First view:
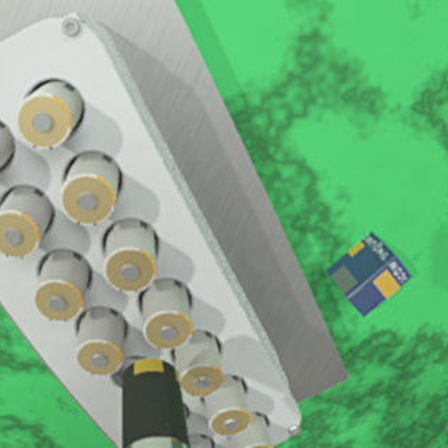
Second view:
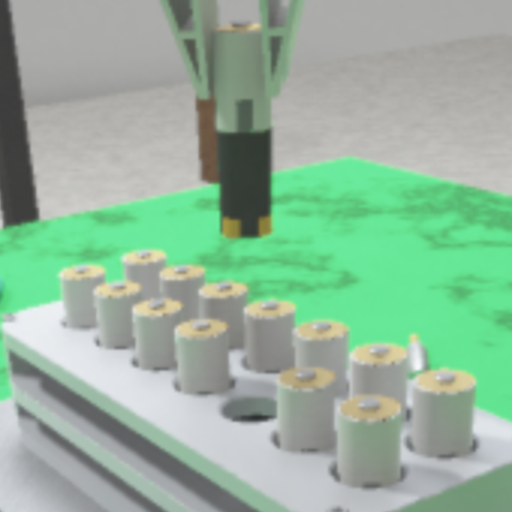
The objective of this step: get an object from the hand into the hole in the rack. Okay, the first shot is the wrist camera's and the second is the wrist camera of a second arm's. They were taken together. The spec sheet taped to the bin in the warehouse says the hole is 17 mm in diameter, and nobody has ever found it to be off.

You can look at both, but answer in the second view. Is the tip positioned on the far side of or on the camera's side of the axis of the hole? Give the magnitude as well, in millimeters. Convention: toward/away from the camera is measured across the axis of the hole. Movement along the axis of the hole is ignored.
Far side, 31 mm
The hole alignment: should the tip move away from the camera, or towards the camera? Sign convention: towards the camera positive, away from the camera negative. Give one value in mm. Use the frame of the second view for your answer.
31
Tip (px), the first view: x=150, y=378
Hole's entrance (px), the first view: x=135, y=375
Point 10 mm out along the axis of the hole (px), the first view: x=136, y=395
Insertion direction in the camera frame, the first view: [-0.08, -0.19, 0.98]
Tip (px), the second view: x=246, y=232
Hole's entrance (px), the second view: x=252, y=408
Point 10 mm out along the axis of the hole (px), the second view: x=251, y=372
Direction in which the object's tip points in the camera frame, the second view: [0.04, 0.86, 0.51]
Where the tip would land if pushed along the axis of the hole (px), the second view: x=252, y=362
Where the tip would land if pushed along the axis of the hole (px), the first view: x=147, y=301
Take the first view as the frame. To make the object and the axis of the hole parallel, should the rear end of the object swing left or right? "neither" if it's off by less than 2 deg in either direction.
neither
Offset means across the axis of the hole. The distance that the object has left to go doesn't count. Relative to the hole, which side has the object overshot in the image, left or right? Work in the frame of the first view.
Right
